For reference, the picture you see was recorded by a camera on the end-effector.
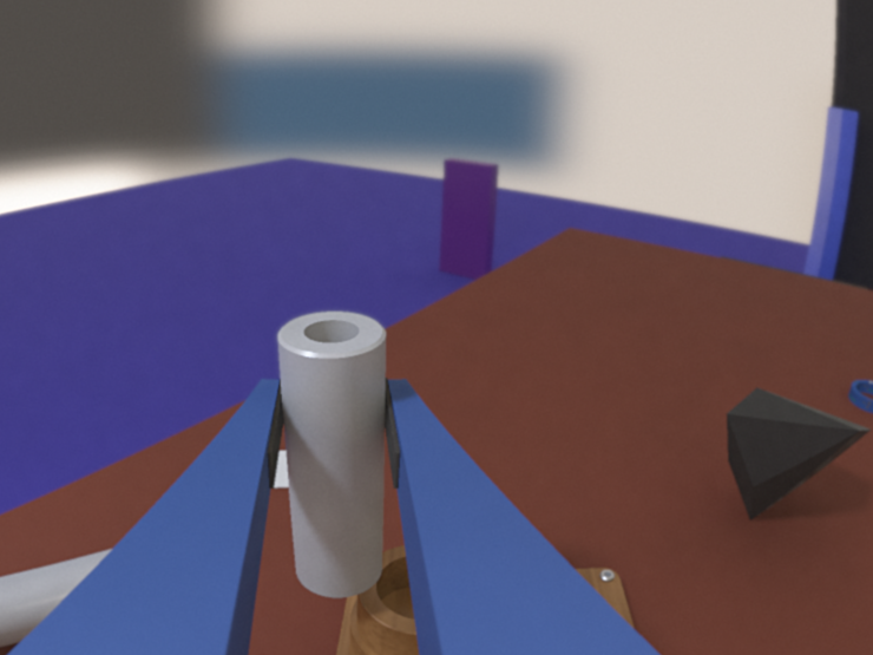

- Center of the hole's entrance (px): (422, 585)
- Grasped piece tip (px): (338, 566)
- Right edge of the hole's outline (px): (468, 586)
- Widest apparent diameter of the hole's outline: 92 px
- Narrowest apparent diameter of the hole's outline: 65 px
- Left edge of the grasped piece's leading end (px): (296, 563)
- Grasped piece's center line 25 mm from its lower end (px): (336, 502)
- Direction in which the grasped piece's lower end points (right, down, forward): [0.03, 0.96, 0.29]
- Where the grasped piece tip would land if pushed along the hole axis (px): (338, 593)
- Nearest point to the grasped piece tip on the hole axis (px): (425, 559)
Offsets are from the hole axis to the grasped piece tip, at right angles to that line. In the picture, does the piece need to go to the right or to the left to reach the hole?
It needs to go to the right.
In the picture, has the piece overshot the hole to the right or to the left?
It has overshot to the left.
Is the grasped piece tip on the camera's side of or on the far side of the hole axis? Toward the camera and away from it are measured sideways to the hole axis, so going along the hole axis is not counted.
Camera's side
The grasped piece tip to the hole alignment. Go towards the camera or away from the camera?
Away
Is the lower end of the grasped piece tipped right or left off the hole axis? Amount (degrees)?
1 degree right
